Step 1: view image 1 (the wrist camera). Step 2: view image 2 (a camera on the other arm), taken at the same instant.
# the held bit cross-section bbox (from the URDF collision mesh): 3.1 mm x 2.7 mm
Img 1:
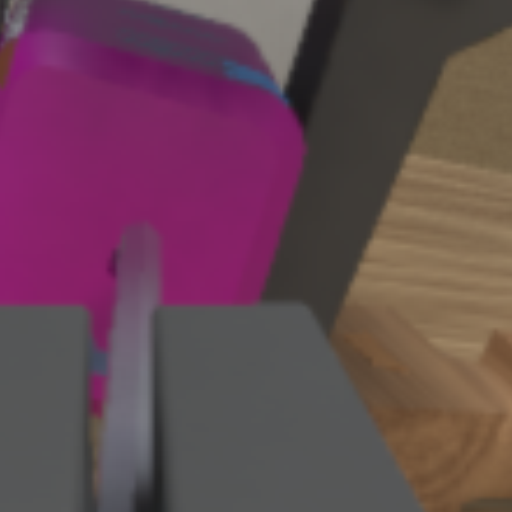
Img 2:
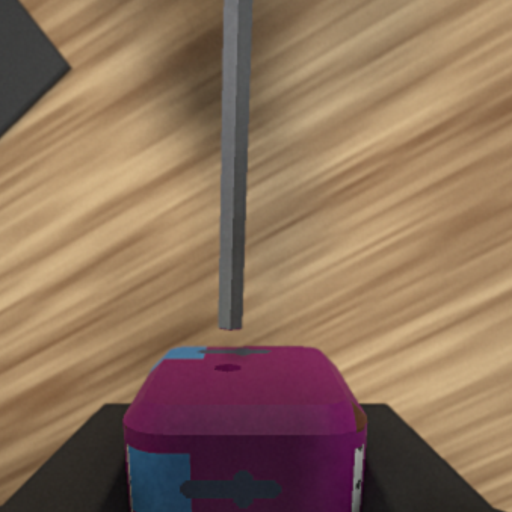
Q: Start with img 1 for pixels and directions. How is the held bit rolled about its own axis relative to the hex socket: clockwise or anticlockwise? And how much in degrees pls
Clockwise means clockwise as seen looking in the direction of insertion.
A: Unclear from this view: probably between 16° clockwise and 12° anticlockwise. I'd look again from closer, or from another side.
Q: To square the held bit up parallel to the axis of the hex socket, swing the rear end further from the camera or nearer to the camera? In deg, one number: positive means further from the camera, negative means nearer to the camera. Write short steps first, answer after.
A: If it were straight, the held bit would be seen about 16° from end-on
It's seen about 15° from end-on
Its rear end leans 16 - 15 = 1° nearer to the camera, so its tip points further from the camera
Final answer: 1
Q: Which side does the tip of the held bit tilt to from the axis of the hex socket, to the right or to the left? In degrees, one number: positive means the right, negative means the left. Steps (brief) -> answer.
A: Tip at [139, 240]
30 mm back along its center line: [131, 383]
If it were straight, that would be at [148, 393]
The difference has a component of 15.9 px to the left
At about 18.49 px/mm, that's 15.9 / 18.49 = 0.9 mm
Its rear end leans asin(0.9 / 30) = 2° that way, so its tip points to the right
Final answer: 2
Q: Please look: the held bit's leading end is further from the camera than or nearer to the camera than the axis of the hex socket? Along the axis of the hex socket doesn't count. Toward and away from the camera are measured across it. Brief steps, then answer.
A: Img 1: tip at [139, 240], hex socket at [130, 266]
Img 2: tip at [230, 328], hex socket at [228, 367]
Let g be the gap along the axis, d the offset away from img 1's camera, and s the offset to the right in img 1
s ≈ 0.8 mm
In img 1 it looks -1.8 mm out along the axis: 0.29 g + 0.96 d - 0.01 s = -1.8
In img 2 it looks 4.4 mm out along the axis: 0.96 g + 0.26 d - 0.08 s = 4.4
Solving: g = 5.6 mm, d = -3.6 mm
Final answer: nearer
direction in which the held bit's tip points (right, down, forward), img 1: [0.05, -0.24, 0.97]
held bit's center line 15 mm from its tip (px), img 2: [233, 184]
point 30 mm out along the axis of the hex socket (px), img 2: [225, 91]
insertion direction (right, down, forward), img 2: [0.01, 0.96, 0.28]
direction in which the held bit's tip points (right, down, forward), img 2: [-0.02, 0.96, 0.29]
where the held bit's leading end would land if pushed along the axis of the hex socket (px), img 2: [230, 376]
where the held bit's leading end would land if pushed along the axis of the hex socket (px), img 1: [138, 220]
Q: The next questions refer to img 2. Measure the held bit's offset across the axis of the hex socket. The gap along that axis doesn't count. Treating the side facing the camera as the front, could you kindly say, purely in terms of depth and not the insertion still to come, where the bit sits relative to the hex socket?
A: In front of it
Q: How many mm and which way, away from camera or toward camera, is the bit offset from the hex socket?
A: 3.6 mm toward the camera.
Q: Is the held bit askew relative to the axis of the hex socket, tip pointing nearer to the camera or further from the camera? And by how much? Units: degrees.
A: 1° further
